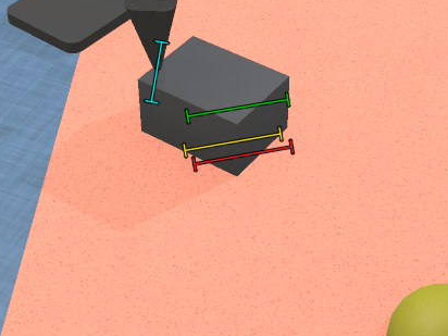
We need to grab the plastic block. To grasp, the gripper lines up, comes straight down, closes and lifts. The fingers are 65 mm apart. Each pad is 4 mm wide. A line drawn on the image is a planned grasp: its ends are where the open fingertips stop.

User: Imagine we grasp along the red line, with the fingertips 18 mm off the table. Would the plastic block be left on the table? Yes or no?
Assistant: Yes
